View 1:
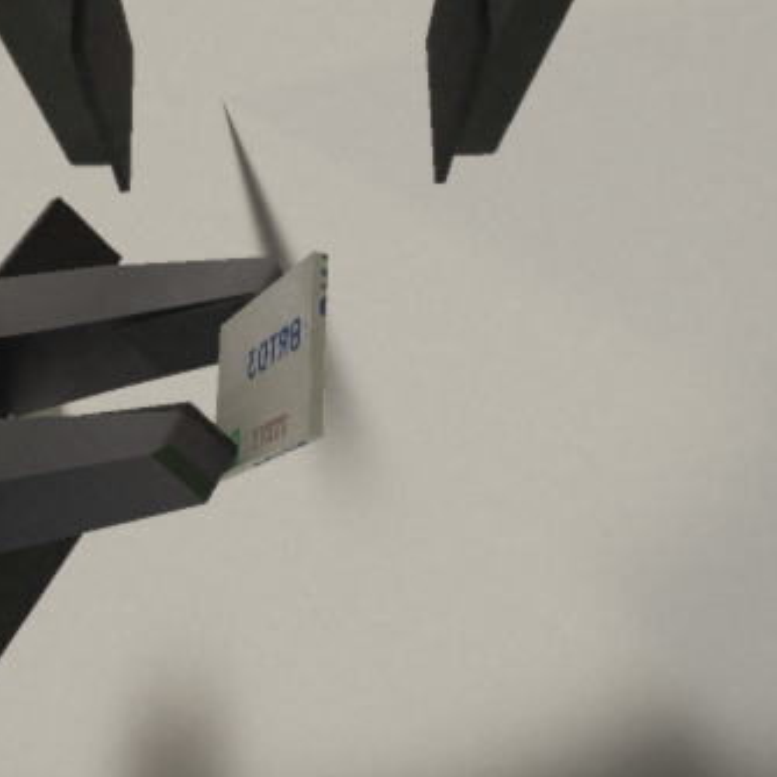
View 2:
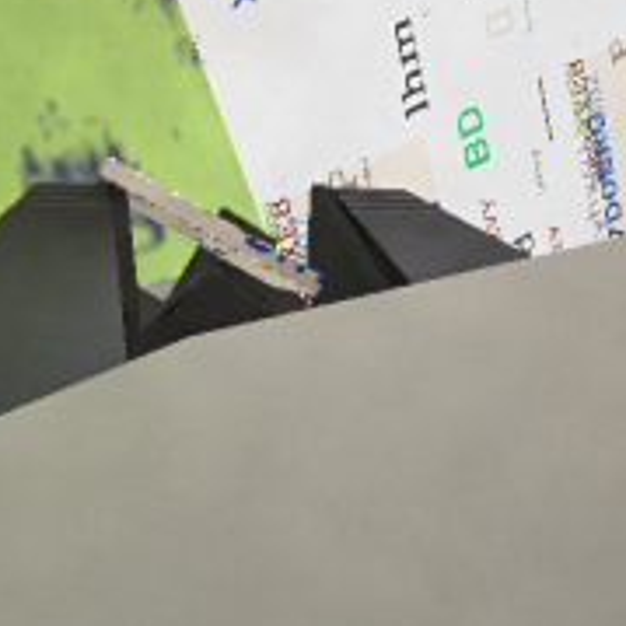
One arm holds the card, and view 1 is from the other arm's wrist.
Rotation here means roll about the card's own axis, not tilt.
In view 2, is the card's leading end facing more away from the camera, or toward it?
away

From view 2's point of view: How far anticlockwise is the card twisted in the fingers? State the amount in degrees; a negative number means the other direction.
-28

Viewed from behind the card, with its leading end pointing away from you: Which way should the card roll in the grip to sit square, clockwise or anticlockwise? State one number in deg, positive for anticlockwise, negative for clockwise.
28

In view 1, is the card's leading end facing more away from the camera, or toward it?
toward
